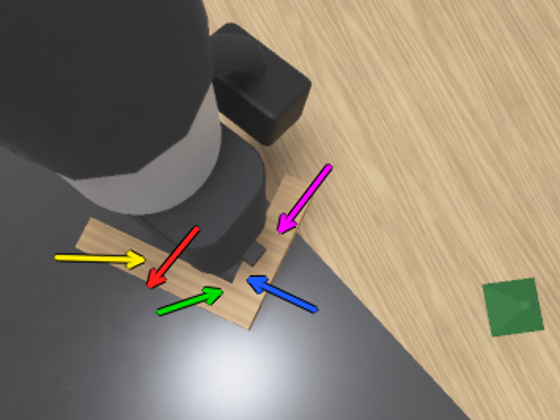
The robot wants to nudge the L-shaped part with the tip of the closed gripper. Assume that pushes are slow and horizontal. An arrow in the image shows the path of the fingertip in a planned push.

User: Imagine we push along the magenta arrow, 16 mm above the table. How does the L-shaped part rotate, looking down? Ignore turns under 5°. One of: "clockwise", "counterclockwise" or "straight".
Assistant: clockwise

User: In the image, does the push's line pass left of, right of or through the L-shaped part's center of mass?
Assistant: Right of it

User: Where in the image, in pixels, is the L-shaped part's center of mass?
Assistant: (212, 261)

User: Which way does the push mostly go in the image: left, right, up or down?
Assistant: down

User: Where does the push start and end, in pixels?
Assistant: From (328, 167) to (281, 229)
